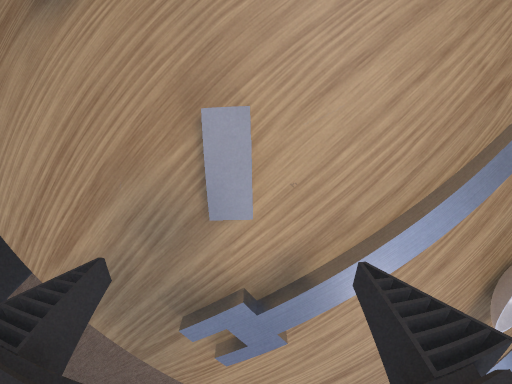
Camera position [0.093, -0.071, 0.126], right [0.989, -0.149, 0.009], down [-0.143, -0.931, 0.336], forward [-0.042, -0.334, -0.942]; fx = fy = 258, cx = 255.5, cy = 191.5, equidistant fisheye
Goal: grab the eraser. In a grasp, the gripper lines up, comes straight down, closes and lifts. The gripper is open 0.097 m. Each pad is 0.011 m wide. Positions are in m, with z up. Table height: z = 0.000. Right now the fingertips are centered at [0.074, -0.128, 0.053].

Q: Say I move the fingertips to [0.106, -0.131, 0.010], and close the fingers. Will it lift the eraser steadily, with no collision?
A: No

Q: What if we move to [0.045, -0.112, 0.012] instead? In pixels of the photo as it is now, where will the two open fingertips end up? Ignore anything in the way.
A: [92, 204] and [269, 206]

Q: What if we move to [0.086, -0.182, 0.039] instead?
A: [181, 333] and [360, 328]

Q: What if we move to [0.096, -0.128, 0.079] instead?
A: [128, 319] and [440, 305]

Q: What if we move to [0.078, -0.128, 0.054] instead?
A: [115, 271] and [367, 274]

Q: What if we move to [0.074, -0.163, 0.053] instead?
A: [140, 328] and [349, 331]

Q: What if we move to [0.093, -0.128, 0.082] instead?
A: [115, 326] and [436, 315]

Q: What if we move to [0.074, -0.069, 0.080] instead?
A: [1, 137] and [402, 119]

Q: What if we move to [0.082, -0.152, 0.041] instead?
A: [153, 296] and [360, 295]
